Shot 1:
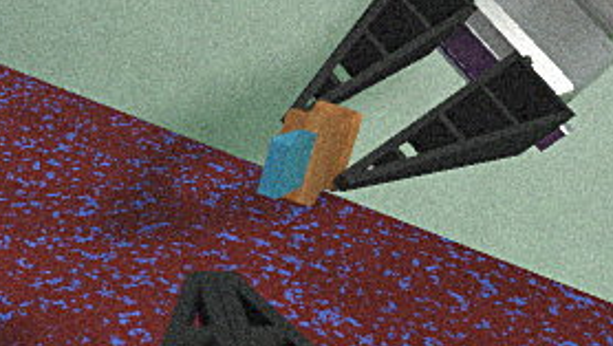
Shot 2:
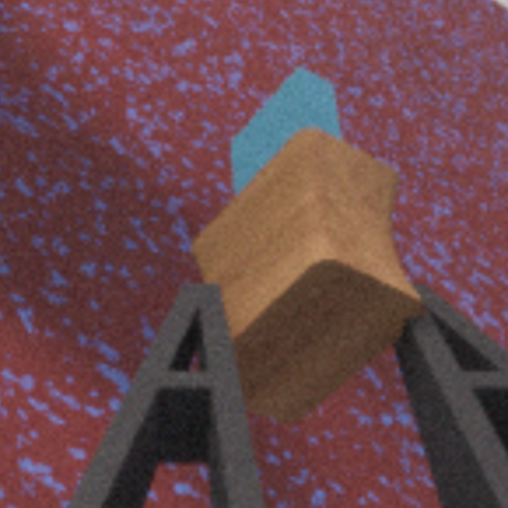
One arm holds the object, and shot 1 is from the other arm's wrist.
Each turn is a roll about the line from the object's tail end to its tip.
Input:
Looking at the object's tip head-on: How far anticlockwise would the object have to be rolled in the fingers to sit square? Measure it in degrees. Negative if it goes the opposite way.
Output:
-32
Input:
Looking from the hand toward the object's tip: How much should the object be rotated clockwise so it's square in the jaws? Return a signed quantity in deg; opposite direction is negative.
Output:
-32
